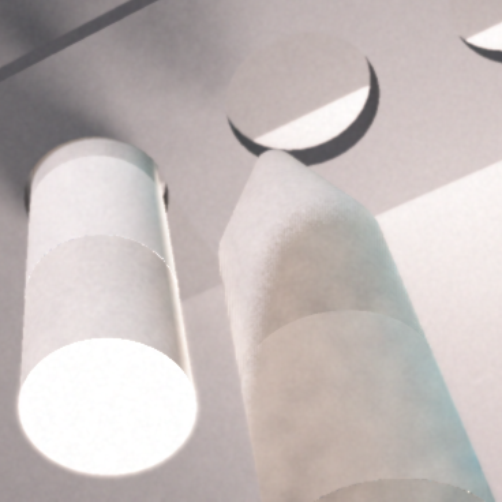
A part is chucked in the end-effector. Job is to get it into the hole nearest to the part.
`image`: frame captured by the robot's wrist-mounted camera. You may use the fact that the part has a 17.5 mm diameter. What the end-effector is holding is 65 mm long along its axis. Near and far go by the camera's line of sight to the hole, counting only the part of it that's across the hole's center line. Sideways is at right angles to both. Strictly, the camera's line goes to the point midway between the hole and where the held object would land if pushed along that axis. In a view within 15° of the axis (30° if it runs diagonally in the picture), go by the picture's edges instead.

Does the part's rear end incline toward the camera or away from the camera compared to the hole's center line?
away
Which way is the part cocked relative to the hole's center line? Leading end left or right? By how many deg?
2 degrees right
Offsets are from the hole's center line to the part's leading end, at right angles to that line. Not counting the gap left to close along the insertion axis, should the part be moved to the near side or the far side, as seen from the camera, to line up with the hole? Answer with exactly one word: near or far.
near
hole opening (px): [302, 101]
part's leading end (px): [274, 164]
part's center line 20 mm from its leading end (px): [309, 282]
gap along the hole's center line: 7.8 mm
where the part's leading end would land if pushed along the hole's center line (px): [262, 131]
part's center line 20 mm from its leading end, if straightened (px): [313, 270]
